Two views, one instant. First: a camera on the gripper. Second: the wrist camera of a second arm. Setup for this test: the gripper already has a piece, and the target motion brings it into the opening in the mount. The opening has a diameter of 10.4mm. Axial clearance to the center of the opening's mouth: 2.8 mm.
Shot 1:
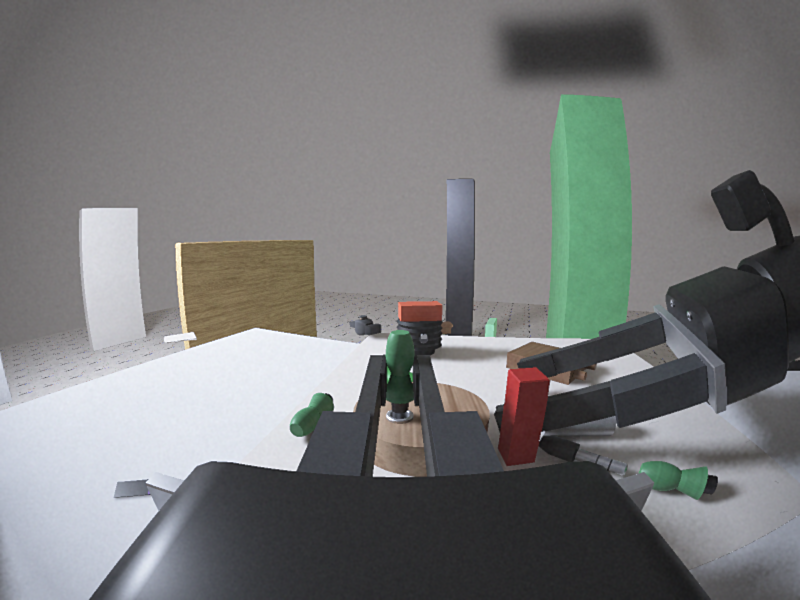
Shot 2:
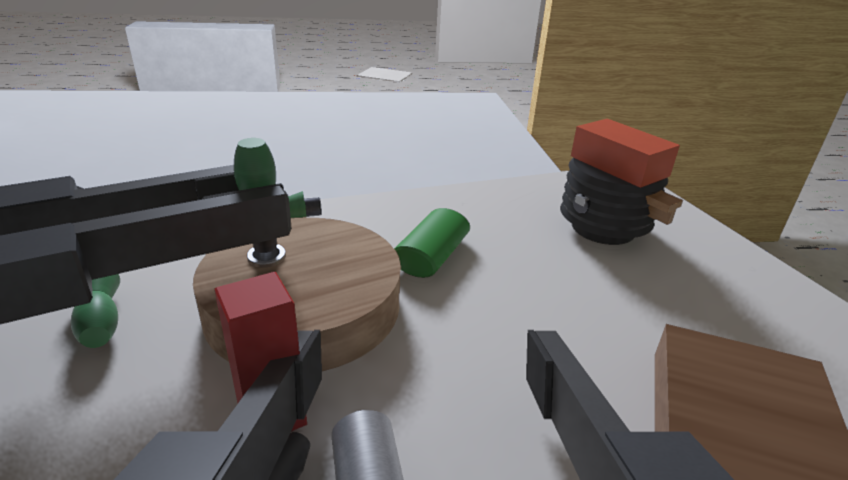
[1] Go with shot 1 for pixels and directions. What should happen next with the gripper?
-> It's lined up and straight, so push it straight in.
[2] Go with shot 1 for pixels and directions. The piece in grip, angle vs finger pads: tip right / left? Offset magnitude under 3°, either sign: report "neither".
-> neither
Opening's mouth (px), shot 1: (400, 414)
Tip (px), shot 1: (400, 409)
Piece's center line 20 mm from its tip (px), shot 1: (400, 375)
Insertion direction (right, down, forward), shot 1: [0.00, 0.99, 0.16]
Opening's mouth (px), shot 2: (266, 253)
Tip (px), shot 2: (265, 246)
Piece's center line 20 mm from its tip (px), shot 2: (259, 201)
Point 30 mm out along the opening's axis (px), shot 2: (257, 183)
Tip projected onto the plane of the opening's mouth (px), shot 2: (266, 253)
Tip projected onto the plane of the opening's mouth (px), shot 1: (400, 414)
